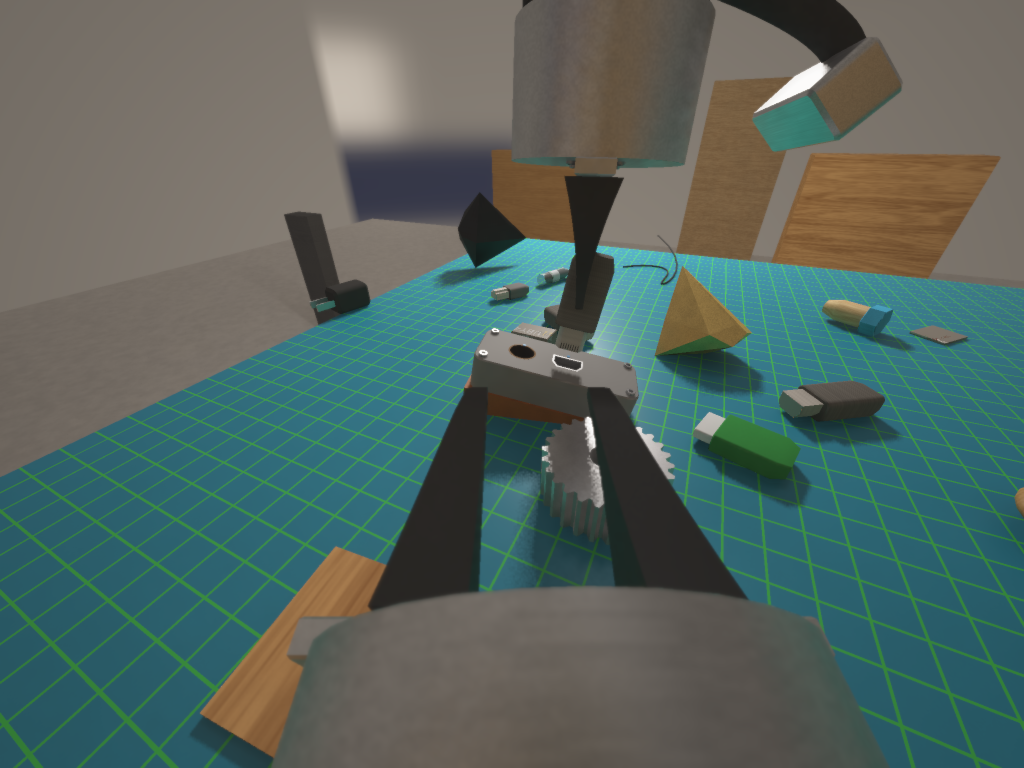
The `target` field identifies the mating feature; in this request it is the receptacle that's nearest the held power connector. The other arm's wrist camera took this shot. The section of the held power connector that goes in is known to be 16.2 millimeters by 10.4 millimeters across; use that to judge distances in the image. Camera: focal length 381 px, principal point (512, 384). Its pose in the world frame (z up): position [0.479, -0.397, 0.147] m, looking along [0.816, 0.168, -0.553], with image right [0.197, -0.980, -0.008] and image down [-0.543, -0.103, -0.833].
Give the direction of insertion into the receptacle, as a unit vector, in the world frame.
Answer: [0.00, 0.19, -0.98]

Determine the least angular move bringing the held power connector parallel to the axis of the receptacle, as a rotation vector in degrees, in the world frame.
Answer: [0, -6, -1]

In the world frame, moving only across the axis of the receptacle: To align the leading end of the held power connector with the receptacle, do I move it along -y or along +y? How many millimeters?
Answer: 2.1 mm -y

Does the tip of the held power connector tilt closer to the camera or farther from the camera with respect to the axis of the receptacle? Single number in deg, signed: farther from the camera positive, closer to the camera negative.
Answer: -6

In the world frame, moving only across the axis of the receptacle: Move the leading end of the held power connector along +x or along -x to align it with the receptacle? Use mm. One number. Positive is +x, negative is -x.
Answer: 0.1
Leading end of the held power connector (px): (568, 347)
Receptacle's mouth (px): (567, 363)
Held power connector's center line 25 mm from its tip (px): (580, 306)
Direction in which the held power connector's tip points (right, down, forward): [-0.19, 0.86, 0.48]
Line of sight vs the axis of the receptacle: 60°

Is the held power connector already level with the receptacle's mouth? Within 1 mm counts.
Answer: No
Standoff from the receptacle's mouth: 10.8 mm
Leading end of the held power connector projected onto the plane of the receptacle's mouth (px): (564, 362)
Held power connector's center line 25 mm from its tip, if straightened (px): (580, 308)
